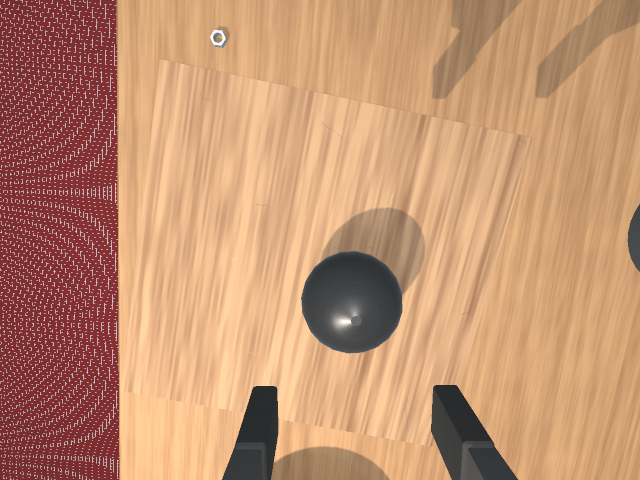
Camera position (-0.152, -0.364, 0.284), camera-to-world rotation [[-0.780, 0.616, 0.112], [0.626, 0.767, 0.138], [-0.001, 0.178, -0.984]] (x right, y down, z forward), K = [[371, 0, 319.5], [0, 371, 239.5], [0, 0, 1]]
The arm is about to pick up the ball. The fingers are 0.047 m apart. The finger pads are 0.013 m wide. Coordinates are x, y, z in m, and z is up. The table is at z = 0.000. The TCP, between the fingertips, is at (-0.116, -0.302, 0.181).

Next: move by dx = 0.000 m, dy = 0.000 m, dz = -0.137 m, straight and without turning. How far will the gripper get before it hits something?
About 0.117 m
